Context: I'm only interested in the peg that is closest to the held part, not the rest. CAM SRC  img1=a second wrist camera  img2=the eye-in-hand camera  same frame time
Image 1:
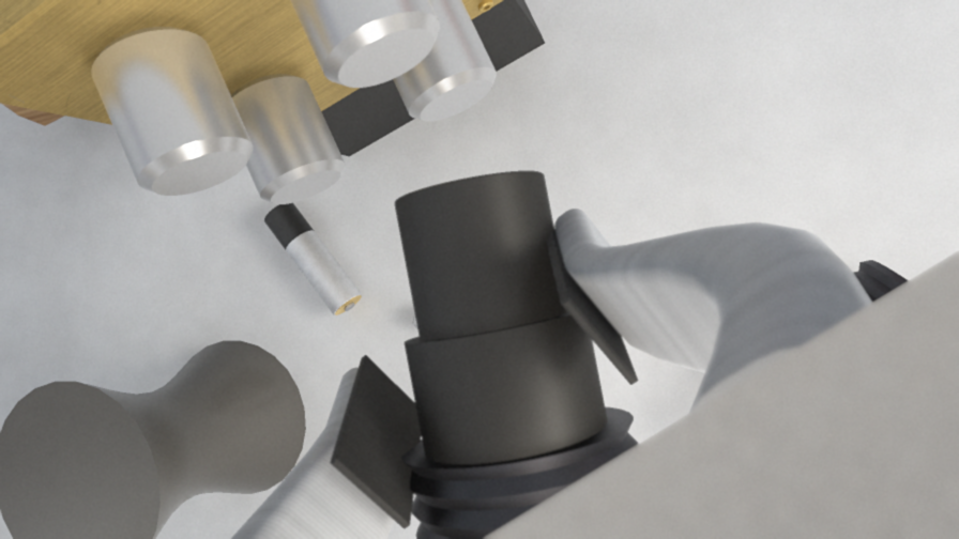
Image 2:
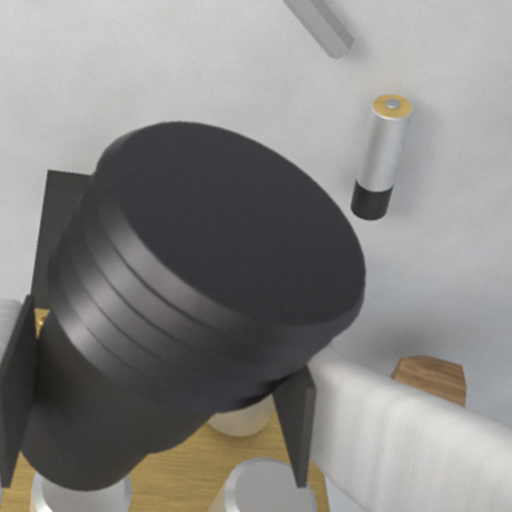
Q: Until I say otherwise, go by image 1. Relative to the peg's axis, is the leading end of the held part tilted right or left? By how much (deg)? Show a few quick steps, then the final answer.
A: Leading end at (469, 188)
50 mm back along its center line: (521, 466)
If it were straight, that would be at (591, 448)
The difference has a component of 71.1 px left
At about 5.74 px/mm, that's 71.1 / 5.74 = 12.4 mm
Its tail end leans asin(12.4 / 50) = 14° that way, so its leading end points right
Final answer: right, 14°
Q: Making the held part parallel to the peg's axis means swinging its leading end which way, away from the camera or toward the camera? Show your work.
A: If it were straight, the held part would be seen about 79° from end-on
It's seen about 82° from end-on
Its tail end leans 82 - 79 = 3° away from the camera, so its leading end points toward the camera
Final answer: away
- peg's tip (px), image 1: (387, 59)
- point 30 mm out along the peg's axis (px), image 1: (455, 207)
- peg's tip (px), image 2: (83, 485)
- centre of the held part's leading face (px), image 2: (78, 425)
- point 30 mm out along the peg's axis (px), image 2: (98, 422)
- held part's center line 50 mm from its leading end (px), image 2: (193, 281)
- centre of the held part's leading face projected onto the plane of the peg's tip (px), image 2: (67, 483)
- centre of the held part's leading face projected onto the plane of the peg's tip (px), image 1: (403, 49)
